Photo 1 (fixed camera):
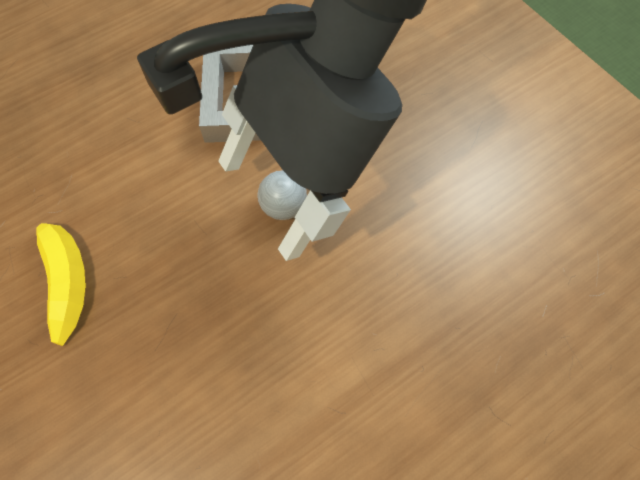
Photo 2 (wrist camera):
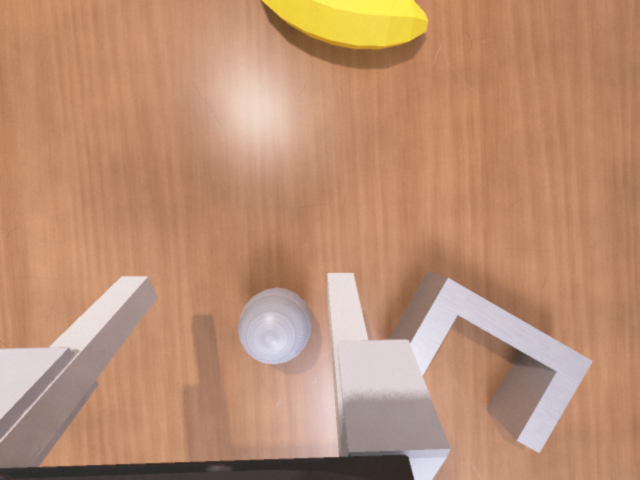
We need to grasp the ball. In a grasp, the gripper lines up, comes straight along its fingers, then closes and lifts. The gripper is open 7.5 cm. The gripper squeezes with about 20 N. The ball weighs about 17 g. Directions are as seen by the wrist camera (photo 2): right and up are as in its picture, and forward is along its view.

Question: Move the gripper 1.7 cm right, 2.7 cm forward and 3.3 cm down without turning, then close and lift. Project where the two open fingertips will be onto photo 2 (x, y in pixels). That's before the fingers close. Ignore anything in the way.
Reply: (219, 337) and (357, 334)

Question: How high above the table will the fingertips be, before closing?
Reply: 1.5 cm

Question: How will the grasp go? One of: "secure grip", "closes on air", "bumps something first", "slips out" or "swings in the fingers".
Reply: secure grip
